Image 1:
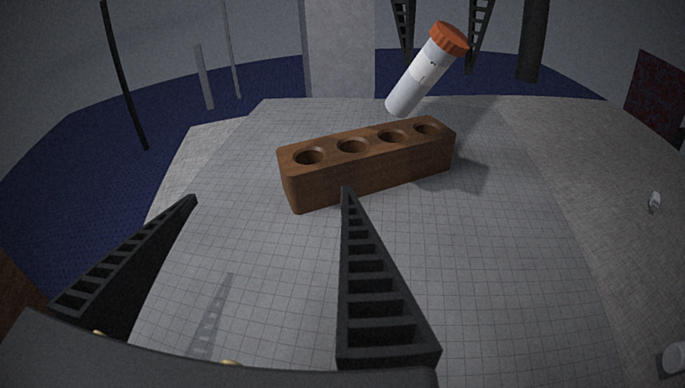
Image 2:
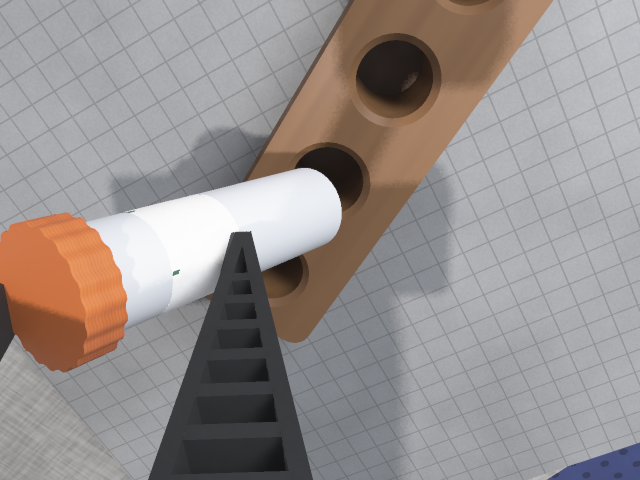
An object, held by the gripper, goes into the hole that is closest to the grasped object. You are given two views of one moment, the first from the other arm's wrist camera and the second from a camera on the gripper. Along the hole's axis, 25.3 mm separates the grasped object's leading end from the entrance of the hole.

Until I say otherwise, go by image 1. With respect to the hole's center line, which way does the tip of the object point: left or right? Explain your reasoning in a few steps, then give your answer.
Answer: Tip at (396, 108)
50 mm back along its center line: (432, 61)
If it were straight, that would be at (399, 41)
The difference has a component of 33.2 px right
At about 1.53 px/mm, that's 33.2 / 1.53 = 21.7 mm
Its rear end leans asin(21.7 / 50) = 26° that way, so its tip points left
Answer: Left

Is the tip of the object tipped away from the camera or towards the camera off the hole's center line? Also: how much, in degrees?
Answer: Away, 22°

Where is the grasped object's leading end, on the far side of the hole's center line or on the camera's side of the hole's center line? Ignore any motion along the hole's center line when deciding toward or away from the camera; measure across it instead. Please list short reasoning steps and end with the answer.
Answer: Image 1: tip at (396, 108), hole at (392, 135)
Image 2: tip at (310, 207), hole at (327, 184)
Let g be the gap along the axis, d the offset away from image 1's camera, and s the offset to the right in image 1
s ≈ 1.7 mm
In image 1 it looks 20.4 mm out along the axis: 0.88 g + 0.47 d = 20.4
In image 2 it looks 6.2 mm out along the axis: 0.34 g + 0.8 d + 0.5 s = 6.2
Solving: g = 25.4 mm, d = -4.1 mm
Answer: Camera's side
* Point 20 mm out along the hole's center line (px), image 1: (393, 112)
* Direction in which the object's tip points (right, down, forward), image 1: [-0.33, 0.40, 0.86]
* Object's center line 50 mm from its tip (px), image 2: (155, 259)
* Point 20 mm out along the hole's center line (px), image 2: (324, 209)
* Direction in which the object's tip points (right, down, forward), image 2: [0.58, -0.25, 0.78]
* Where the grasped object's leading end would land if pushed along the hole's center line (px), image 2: (315, 174)
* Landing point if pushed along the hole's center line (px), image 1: (394, 137)

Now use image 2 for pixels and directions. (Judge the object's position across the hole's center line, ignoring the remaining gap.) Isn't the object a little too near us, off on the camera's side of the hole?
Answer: Yes

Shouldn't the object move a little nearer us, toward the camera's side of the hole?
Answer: No
